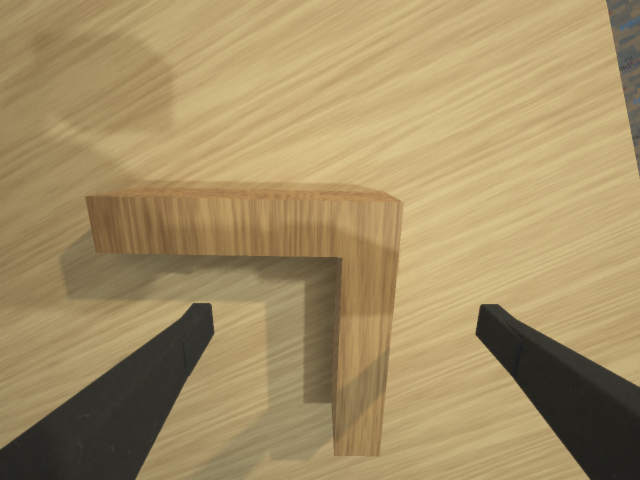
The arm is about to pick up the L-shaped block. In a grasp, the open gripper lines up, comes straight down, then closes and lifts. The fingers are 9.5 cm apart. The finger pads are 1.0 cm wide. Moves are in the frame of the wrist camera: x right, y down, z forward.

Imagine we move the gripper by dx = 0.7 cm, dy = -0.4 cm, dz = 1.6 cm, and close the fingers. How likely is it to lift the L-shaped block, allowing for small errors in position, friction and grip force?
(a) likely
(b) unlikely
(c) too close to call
c

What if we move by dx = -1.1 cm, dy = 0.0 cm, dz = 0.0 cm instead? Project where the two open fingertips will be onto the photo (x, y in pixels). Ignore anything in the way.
(183, 318) and (447, 319)

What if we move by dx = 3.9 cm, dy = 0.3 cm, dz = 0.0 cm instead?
(321, 327) and (584, 328)
